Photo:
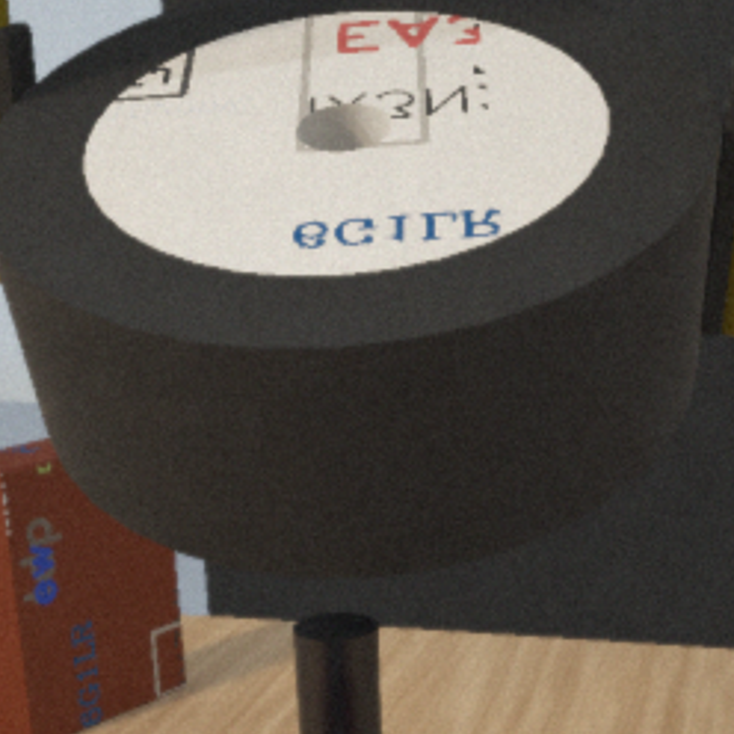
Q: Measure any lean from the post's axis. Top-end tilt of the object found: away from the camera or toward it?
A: The top end is tilted 28° toward the camera.
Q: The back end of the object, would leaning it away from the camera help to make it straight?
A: Yes
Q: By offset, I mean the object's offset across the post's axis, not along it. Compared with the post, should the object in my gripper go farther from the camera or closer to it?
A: It should go closer to the camera.
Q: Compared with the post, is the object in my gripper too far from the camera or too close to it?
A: It's too far from the camera.
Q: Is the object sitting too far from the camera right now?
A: Yes
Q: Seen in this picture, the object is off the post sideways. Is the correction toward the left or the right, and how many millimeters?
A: Toward the left, 3.5 mm
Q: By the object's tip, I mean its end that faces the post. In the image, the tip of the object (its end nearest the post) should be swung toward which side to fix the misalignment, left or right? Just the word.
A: left
